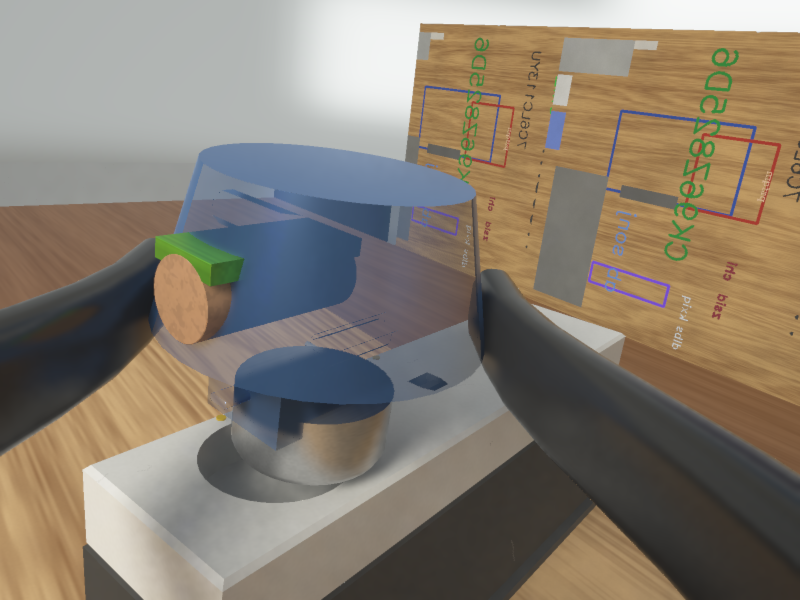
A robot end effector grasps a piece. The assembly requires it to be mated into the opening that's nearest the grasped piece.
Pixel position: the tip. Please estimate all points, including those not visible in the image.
(309, 439)

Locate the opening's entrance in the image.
(277, 454)

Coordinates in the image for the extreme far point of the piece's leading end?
(310, 402)

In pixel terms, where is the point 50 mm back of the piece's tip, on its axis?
(340, 180)

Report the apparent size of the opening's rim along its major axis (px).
158 px

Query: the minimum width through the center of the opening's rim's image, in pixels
87 px

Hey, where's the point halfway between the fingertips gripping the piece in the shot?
(328, 288)

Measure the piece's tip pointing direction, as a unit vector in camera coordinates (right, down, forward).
[-0.15, 0.93, 0.35]

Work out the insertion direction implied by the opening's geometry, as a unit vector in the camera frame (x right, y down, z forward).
[-0.11, 0.94, 0.32]

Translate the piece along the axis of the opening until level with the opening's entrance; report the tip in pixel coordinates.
(308, 454)

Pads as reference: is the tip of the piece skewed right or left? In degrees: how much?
left, 2°

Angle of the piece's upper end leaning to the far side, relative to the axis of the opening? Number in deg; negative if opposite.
-2

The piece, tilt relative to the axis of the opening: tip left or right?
left

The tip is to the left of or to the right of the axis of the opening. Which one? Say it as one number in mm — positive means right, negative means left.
5.7
